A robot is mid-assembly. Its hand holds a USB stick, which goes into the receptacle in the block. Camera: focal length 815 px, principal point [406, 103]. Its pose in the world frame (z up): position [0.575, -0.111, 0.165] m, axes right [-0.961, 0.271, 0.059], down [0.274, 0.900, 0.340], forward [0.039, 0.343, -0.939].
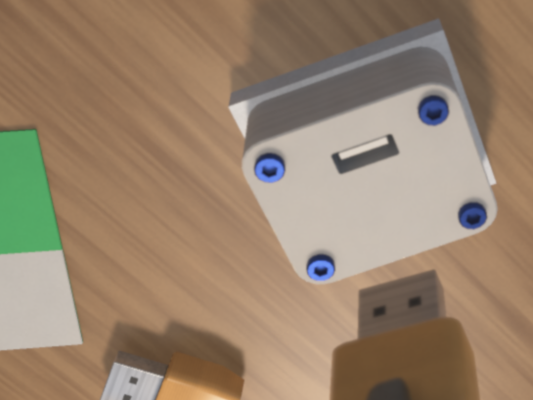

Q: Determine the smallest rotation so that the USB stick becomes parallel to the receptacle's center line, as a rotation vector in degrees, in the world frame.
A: [2, -5, 1]

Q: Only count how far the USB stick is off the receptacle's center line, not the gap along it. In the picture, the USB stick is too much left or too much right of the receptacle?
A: Too much right

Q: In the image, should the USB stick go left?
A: Yes

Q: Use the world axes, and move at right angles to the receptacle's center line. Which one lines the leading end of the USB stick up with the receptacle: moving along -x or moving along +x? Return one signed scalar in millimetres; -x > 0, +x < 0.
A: -3

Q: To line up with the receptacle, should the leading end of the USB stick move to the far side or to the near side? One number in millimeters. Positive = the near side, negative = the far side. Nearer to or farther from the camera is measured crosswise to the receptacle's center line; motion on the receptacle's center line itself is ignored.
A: -1

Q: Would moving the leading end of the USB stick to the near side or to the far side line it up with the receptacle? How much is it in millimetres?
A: far side, 1 mm

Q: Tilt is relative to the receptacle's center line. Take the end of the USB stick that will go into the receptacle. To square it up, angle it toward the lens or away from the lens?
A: Away from the lens

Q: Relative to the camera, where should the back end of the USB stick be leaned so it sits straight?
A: Toward the camera
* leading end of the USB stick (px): [401, 288]
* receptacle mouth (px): [365, 154]
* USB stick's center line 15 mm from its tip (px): [404, 369]
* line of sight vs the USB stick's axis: 44°
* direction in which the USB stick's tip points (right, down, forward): [-0.03, -0.52, 0.85]
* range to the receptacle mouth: 15.7 cm
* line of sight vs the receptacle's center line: 32°
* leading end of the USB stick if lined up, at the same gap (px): [382, 295]
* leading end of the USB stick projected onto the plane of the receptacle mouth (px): [379, 148]
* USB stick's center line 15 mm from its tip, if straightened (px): [412, 364]
